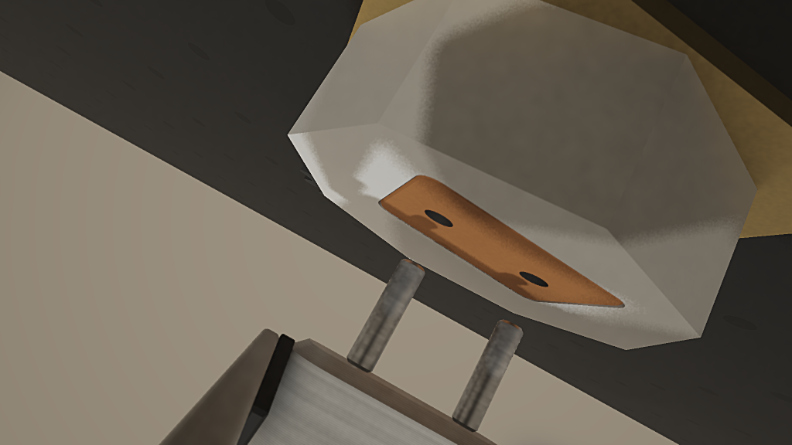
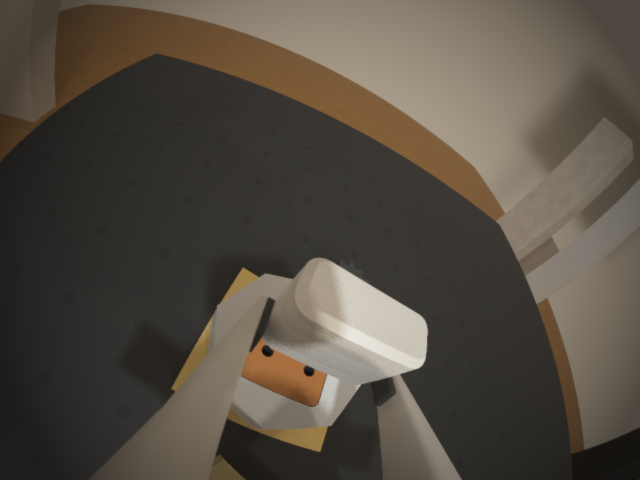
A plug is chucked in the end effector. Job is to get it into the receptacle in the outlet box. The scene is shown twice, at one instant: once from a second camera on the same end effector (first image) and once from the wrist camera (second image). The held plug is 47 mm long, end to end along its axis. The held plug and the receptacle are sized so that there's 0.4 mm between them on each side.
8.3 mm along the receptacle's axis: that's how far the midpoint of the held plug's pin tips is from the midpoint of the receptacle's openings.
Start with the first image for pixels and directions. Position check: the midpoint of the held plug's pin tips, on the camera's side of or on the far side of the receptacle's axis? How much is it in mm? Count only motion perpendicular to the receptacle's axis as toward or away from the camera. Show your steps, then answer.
The first image: tip at (464, 295), receptacle at (487, 249)
The second image: tip at (296, 356), receptacle at (288, 361)
Let g be the gap along the axis, d the offset away from the first image's camera, and s the offset to the right in the first image
s ≈ 0.1 mm
In the first image it looks 8.1 mm out along the axis: 0.96 g + 0.27 d = 8.1
In the second image it looks -0.3 mm across the axis (down is positive): -0.87 d - 0.49 s = -0.3
Solving: g = 8.4 mm, d = 0.3 mm
Answer: far side, 0.3 mm

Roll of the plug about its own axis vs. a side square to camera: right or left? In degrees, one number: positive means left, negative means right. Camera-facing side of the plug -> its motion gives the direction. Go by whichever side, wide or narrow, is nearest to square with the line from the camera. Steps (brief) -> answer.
Across its tip, its midline runs from (403, 257) to (522, 331)
Square to the camera, that would run from (399, 261) to (531, 331)
So it's rolled about 21° right
Answer: -21
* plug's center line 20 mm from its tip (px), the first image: (403, 413)
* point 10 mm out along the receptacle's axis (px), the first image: (458, 304)
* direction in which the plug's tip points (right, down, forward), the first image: [0.48, -0.84, 0.23]
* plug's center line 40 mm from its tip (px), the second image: (360, 322)
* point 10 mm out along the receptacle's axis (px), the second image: (298, 356)
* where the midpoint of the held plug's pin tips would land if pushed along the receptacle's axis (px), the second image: (288, 360)
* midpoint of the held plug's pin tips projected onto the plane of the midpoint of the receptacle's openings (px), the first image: (487, 250)

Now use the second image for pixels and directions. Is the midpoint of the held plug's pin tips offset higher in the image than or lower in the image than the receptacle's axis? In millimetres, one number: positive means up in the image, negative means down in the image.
0.3
